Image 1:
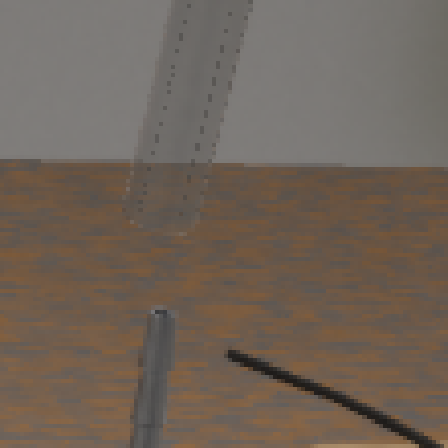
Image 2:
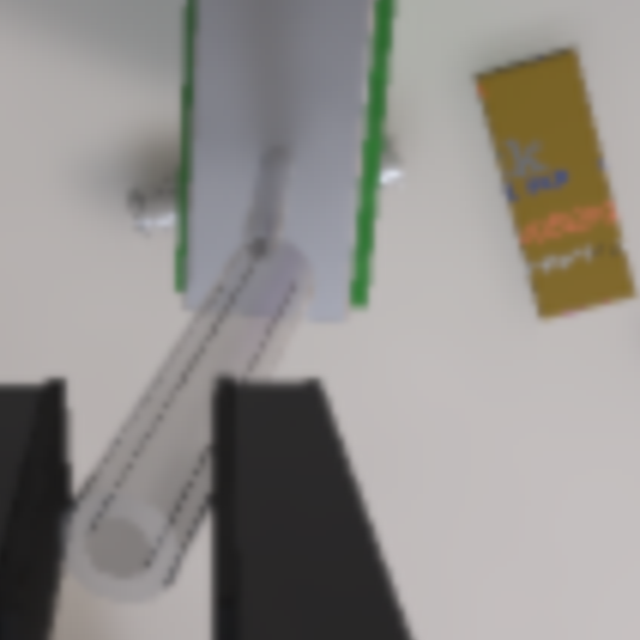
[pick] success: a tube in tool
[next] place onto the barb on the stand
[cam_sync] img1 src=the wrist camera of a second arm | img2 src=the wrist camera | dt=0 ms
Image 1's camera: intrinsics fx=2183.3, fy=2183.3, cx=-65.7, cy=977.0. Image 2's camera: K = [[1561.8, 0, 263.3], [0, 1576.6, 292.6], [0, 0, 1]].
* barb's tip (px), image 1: (163, 312)
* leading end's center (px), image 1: (158, 220)
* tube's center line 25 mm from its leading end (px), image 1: (208, 16)
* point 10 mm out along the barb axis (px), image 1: (174, 233)
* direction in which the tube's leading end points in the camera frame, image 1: [-0.18, 0.77, 0.62]
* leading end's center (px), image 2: (271, 279)
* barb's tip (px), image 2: (259, 248)
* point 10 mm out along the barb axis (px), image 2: (251, 282)
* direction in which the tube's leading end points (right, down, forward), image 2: [0.22, -0.39, 0.90]
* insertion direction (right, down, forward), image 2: [0.08, -0.39, 0.92]
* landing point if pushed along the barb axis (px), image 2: (278, 240)
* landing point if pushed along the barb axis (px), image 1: (146, 308)

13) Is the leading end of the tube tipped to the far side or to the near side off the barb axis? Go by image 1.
far side

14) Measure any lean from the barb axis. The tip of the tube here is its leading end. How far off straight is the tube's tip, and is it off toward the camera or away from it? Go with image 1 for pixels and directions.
5.3°, away from the camera

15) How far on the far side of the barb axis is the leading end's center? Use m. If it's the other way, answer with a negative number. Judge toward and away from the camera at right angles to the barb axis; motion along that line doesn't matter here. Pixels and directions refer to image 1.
0.0008

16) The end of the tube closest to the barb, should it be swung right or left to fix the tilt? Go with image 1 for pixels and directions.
It should be swung right.

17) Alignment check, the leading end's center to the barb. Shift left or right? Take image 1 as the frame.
right

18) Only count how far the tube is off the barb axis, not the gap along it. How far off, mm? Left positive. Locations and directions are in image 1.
2.3 mm

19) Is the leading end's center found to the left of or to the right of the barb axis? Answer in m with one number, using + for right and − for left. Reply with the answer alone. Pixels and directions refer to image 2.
0.0020

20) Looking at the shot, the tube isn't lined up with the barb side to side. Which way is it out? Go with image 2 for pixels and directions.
Right
